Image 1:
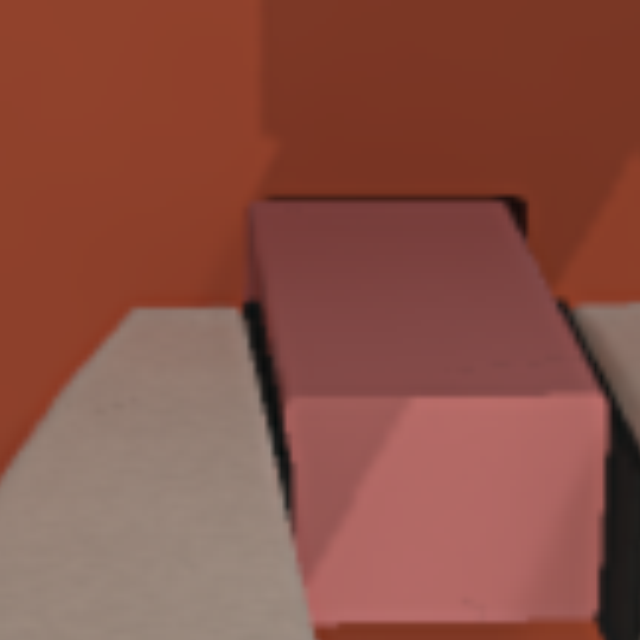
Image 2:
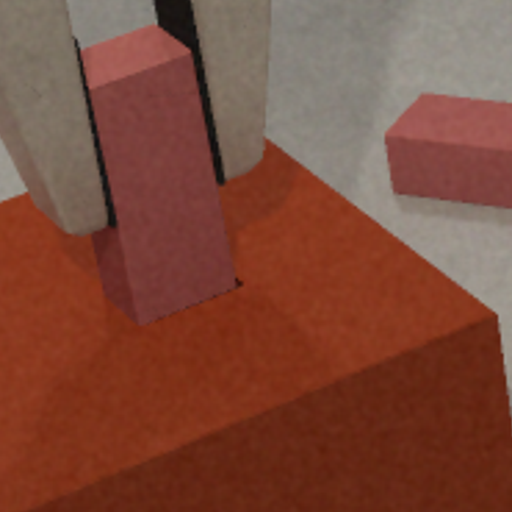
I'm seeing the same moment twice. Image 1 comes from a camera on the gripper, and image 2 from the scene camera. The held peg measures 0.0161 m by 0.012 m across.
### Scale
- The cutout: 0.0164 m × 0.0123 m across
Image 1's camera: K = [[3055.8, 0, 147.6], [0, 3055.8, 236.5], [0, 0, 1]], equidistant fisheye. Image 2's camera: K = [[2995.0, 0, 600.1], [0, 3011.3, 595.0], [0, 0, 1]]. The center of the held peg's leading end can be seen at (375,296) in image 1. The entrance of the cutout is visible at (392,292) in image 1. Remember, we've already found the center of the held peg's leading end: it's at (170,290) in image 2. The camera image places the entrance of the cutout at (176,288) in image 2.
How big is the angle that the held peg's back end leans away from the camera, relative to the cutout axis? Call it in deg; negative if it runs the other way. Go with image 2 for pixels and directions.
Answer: 0
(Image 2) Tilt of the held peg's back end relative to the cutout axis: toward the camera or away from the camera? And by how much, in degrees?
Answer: 0°
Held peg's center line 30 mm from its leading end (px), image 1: (428,461)
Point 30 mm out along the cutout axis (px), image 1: (448,456)
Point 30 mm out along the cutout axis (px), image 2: (138,102)
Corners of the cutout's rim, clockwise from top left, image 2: (107,291), (207,252), (245,285), (144,325)
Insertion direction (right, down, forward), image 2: [0.09, 0.80, 0.59]
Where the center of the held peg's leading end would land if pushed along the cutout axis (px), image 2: (170,291)
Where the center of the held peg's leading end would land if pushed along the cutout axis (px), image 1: (374,295)
